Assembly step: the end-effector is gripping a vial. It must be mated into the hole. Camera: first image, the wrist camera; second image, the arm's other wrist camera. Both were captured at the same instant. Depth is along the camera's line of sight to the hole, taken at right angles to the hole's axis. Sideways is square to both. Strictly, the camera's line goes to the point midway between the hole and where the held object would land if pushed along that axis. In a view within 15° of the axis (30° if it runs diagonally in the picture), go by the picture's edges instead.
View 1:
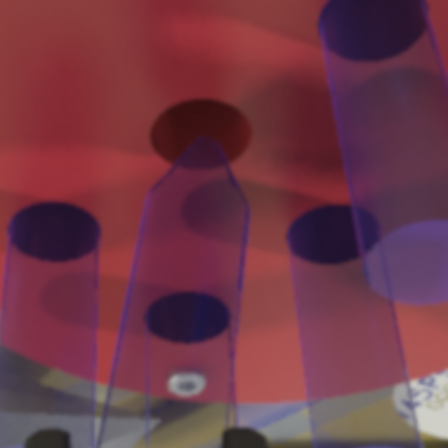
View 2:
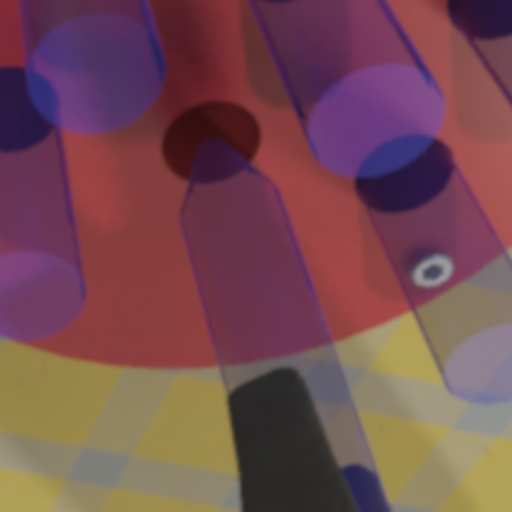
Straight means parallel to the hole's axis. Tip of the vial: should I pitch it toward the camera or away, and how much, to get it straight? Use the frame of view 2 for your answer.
Away, 9°
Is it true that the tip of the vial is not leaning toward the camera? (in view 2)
No
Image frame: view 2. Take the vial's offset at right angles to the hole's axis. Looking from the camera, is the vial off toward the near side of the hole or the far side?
Near side
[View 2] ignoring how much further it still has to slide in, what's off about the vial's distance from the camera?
it's too close
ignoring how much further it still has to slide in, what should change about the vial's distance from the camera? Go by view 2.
make it farther
